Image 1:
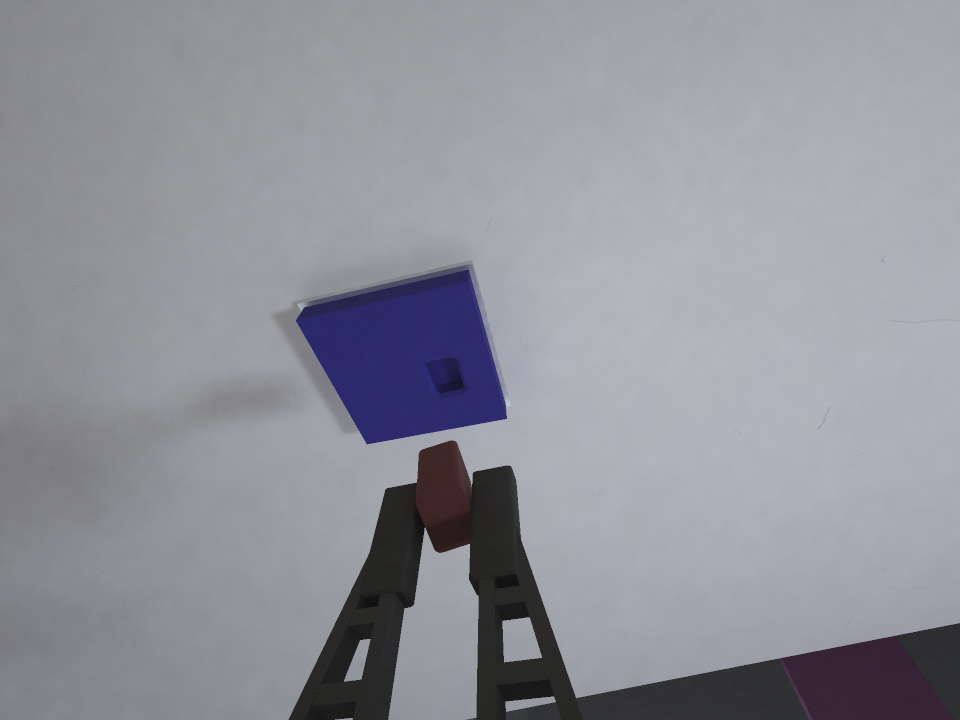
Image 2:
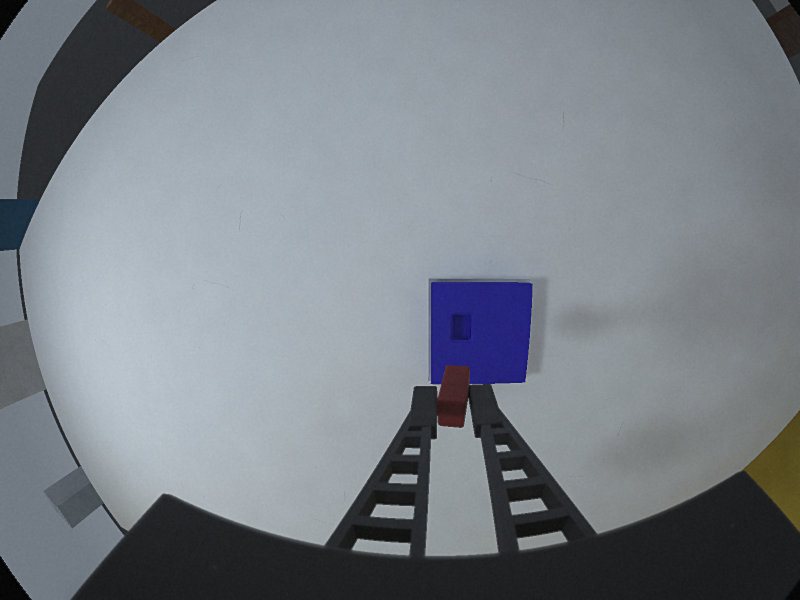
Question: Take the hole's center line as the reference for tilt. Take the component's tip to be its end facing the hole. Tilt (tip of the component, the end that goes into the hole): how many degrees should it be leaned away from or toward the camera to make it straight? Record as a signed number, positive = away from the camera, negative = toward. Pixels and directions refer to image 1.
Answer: -20°
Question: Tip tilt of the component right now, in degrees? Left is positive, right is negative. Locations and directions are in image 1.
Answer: +3°
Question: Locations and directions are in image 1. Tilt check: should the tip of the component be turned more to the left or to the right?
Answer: right
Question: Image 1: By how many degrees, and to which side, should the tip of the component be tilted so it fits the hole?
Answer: 3° to the right
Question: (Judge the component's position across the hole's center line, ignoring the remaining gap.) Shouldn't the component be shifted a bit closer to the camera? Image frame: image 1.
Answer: No
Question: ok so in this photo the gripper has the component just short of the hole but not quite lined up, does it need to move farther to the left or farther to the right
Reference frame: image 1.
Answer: farther to the left
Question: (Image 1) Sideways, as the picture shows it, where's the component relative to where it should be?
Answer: Too far right
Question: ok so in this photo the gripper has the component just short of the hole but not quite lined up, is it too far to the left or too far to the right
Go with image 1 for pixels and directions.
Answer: too far to the right
